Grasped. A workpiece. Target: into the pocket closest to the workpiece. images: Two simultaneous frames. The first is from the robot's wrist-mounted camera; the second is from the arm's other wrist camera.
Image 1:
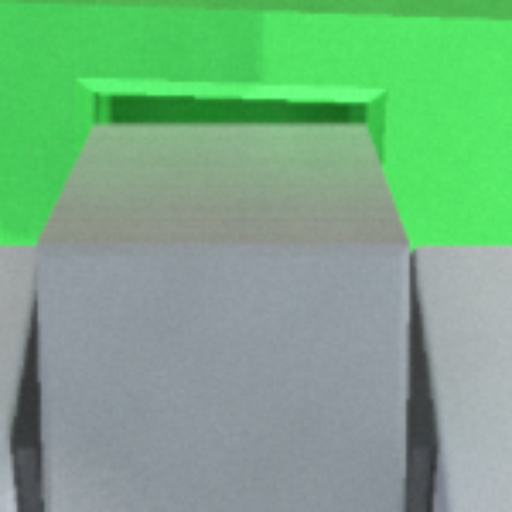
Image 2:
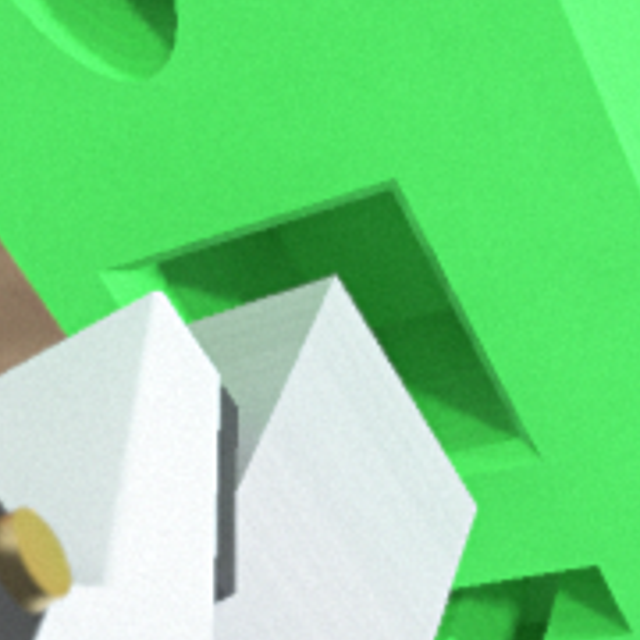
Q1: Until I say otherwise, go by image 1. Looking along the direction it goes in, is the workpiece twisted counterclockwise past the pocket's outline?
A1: Yes.
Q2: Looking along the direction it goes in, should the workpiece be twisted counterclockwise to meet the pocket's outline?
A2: No.
